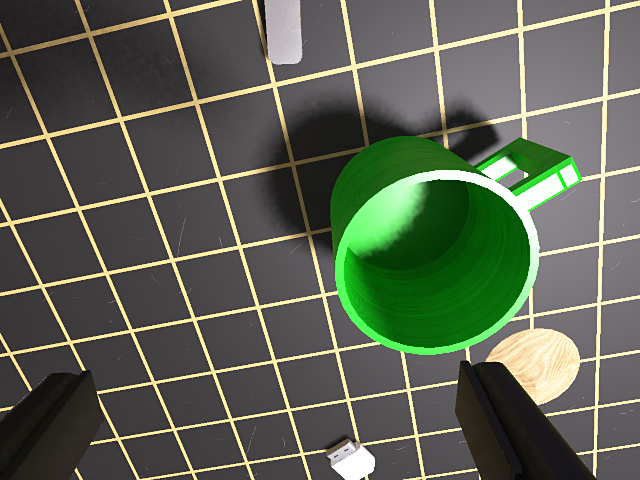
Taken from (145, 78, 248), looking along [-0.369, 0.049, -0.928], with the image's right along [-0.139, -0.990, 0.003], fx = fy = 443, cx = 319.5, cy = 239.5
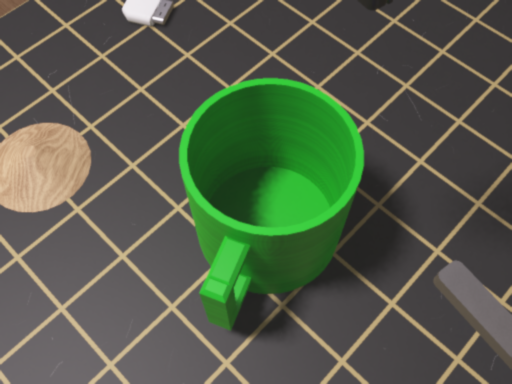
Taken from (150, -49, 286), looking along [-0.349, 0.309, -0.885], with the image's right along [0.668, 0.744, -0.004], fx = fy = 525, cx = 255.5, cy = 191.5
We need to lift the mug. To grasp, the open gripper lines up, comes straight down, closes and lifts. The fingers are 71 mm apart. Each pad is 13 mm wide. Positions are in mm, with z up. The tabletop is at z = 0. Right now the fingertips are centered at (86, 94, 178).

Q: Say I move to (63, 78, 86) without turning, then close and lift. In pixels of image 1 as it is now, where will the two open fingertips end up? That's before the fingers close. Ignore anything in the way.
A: (257, 277) and (432, 273)

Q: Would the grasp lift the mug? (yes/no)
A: no
